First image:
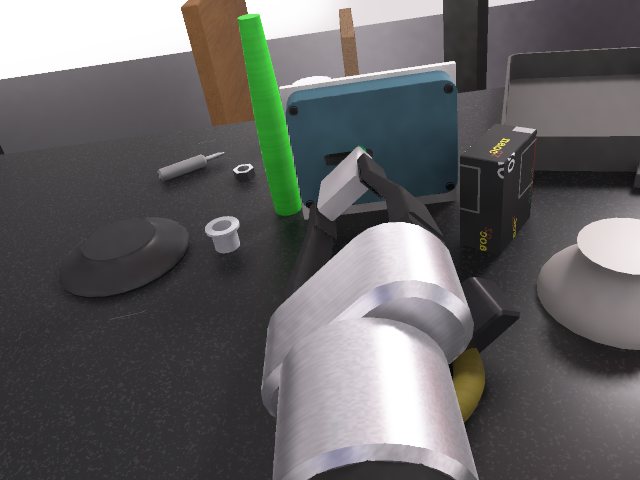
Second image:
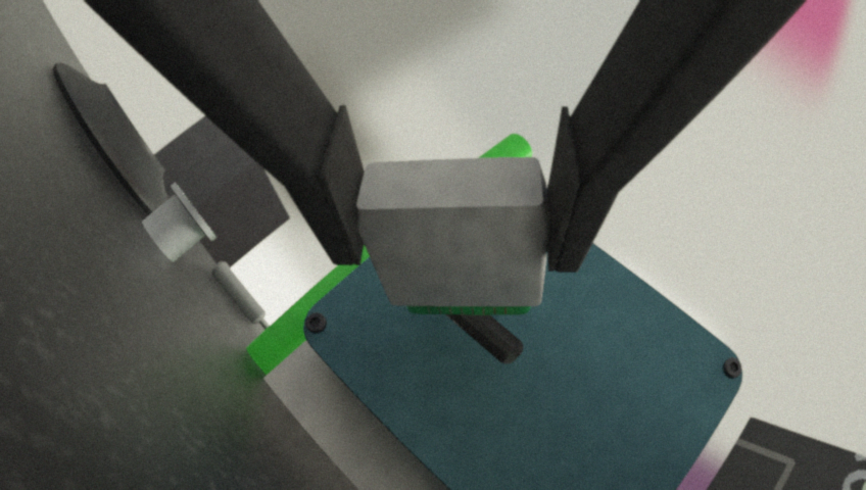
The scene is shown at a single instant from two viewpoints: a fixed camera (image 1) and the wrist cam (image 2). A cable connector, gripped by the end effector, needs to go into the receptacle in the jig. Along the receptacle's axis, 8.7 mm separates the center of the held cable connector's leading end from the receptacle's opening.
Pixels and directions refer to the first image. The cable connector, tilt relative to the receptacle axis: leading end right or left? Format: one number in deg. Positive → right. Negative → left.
+5.2
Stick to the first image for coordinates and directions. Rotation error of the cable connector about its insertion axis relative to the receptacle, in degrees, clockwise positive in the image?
-40.5
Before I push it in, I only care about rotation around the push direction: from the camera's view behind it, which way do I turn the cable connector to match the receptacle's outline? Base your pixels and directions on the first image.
Clockwise
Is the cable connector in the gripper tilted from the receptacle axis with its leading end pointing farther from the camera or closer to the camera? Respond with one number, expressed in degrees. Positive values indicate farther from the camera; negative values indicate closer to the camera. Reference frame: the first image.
-0.2
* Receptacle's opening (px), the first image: (348, 157)
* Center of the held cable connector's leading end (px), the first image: (346, 163)
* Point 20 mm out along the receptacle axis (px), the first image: (350, 171)
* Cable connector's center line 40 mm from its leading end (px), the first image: (343, 195)
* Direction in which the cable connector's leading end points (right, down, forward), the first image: [0.08, -0.57, 0.82]
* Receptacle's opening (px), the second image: (472, 319)
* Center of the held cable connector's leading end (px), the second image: (468, 301)
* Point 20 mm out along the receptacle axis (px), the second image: (472, 285)
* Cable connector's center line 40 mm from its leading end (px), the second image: (451, 196)
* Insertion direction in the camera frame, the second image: [0.07, 0.52, 0.85]
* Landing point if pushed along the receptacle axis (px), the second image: (468, 315)
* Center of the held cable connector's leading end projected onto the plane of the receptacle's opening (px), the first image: (346, 157)
